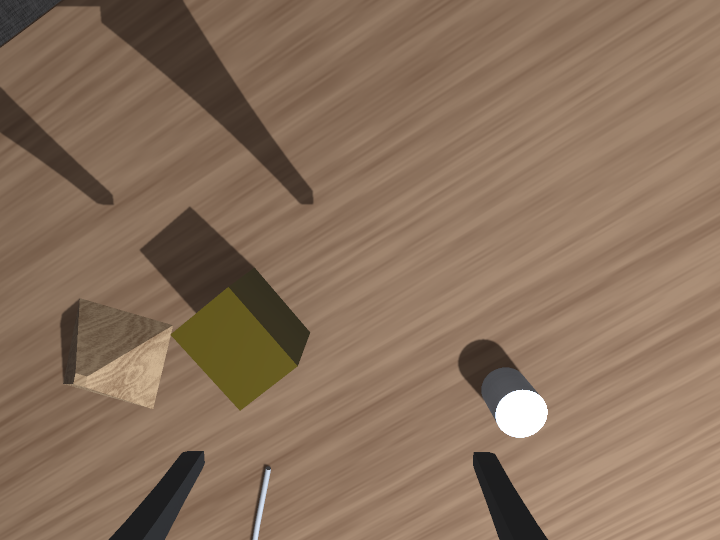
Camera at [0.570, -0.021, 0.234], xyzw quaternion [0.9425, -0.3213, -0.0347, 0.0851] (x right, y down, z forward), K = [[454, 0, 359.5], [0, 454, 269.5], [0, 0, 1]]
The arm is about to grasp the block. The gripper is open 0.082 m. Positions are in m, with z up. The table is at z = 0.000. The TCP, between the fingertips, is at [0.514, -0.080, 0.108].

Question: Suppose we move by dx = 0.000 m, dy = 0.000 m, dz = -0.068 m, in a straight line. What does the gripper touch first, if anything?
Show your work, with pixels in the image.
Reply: Path of the gripper's tip: [338, 457] to [347, 368]
Height above the table: 0.108 m to 0.040 m
After 0.062 m, a finger hits the block at [242, 378].
Answer: The block
